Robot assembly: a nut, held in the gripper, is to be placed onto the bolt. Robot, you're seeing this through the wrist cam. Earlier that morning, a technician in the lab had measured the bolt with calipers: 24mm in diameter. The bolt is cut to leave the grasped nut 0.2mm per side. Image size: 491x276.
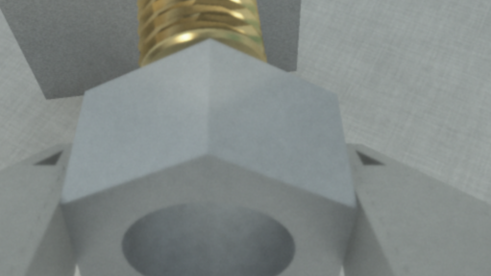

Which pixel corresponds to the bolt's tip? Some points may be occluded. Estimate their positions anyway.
(204, 75)

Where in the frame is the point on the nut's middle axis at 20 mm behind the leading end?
(208, 248)

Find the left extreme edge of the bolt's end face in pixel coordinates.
(144, 81)

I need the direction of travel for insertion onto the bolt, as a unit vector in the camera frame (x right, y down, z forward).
[-0.09, -0.78, 0.62]

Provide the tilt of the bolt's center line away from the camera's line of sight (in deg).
54 degrees

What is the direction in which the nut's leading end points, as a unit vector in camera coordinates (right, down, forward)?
[0.02, -0.68, 0.74]

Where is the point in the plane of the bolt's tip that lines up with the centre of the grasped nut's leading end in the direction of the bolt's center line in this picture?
(203, 68)

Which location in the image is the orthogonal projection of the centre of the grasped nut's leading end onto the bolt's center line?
(211, 143)

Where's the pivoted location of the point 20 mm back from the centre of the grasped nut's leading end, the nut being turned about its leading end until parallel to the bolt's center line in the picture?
(223, 257)

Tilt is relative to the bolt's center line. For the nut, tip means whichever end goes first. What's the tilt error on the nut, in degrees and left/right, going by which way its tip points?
6° right

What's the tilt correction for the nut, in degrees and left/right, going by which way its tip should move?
6° left

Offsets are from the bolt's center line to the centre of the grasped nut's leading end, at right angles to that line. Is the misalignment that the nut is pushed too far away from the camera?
No

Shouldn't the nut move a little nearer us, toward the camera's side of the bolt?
No

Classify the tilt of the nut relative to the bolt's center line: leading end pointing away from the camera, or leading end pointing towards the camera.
away

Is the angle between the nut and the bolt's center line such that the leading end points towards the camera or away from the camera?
away
